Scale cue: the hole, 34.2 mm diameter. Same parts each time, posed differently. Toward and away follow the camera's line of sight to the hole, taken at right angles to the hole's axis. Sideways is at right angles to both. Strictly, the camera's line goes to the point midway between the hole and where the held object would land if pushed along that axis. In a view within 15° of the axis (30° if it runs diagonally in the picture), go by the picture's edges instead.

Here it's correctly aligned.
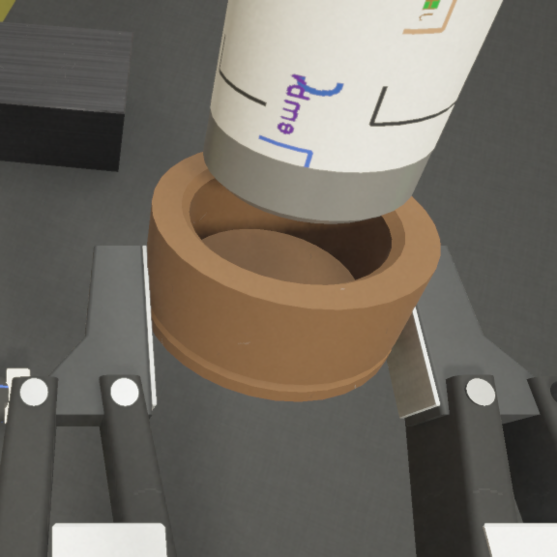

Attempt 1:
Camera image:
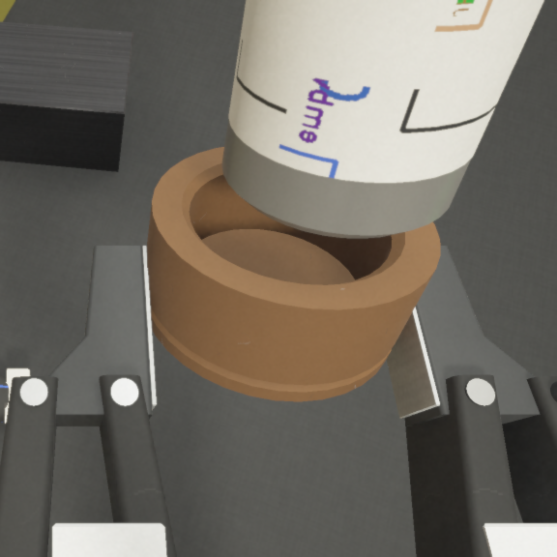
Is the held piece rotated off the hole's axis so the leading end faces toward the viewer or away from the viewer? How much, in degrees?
toward, 0.6°
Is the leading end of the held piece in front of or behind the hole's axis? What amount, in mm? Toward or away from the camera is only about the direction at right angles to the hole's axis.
in front, 4.9 mm
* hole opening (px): (289,212)
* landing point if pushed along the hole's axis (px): (310,234)
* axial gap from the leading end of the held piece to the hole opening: 10.2 mm

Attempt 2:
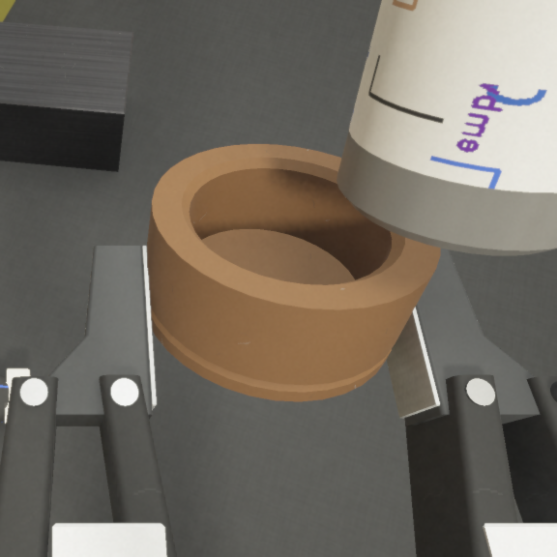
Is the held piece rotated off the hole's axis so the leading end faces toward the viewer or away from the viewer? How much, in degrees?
toward, 6.8°
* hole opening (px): (289,212)
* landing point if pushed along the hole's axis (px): (426,250)
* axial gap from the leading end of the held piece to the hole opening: 8.8 mm

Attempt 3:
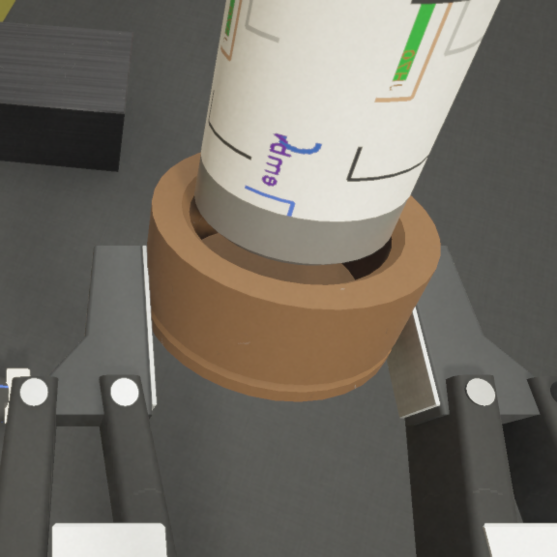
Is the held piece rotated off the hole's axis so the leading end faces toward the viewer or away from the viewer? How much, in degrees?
0.0°
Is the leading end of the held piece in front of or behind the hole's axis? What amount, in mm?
0.0 mm
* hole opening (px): (289,212)
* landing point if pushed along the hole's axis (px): (287,212)
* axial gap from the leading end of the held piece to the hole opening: 0.2 mm

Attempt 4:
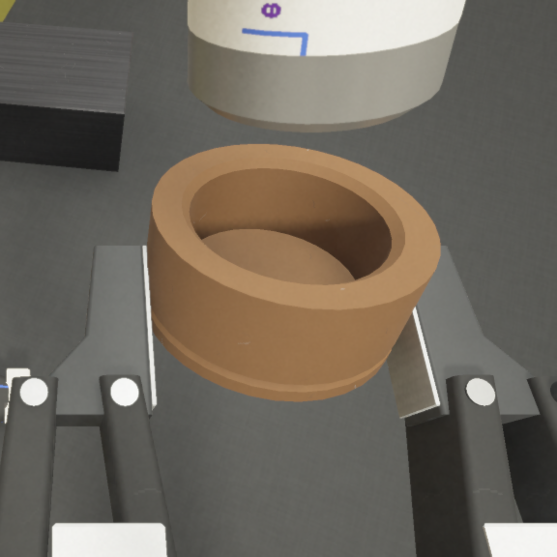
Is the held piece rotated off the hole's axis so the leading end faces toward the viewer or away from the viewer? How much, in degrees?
toward, 1.5°
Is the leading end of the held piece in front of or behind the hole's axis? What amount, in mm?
in front, 5.6 mm
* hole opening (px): (289,212)
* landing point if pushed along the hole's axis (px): (266,226)
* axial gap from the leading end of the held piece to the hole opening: 24.5 mm

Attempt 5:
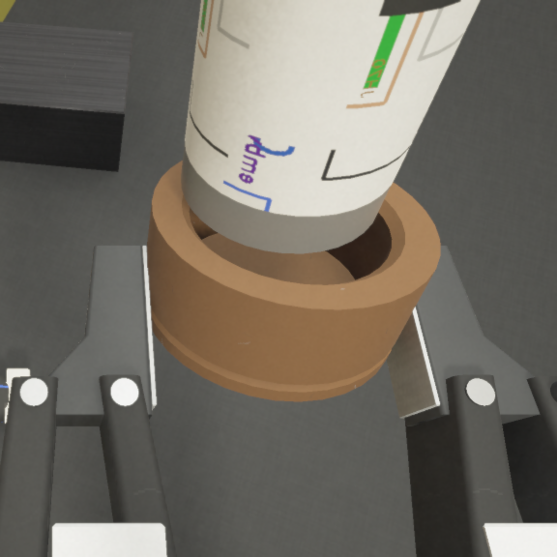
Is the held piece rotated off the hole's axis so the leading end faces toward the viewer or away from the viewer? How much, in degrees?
away, 8.6°
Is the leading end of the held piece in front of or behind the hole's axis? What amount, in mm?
behind, 1.3 mm
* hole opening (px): (289,212)
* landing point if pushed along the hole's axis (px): (271,204)
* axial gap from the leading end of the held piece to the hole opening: 2.7 mm

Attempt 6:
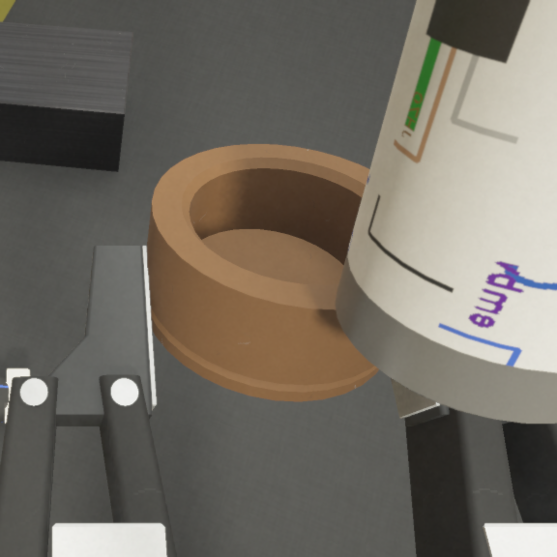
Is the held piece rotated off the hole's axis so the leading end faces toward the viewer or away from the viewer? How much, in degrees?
toward, 2.1°
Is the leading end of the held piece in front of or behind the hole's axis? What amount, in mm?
in front, 17.6 mm
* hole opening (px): (289,212)
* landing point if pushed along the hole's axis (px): (457,344)
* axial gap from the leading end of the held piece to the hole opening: 1.9 mm
